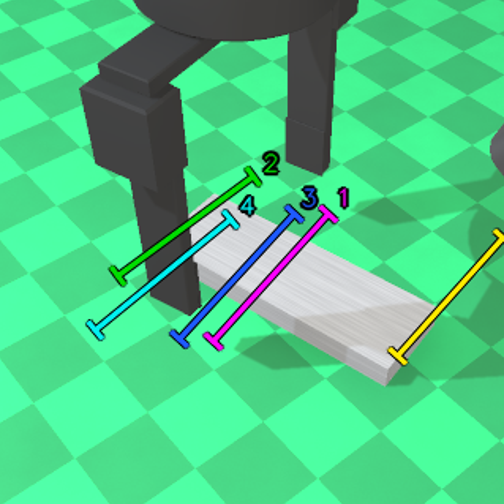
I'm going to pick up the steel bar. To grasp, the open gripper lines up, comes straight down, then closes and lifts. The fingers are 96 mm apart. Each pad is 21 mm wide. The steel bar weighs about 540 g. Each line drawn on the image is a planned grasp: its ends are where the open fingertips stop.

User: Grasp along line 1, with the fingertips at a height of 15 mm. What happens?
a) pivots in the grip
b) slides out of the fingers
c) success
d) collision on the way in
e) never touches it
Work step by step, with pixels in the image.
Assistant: Open fingertips: (213, 341) and (328, 214)
Way in: clear.
Between the pads: nothing. They close 3 mm short of it.
Answer: e
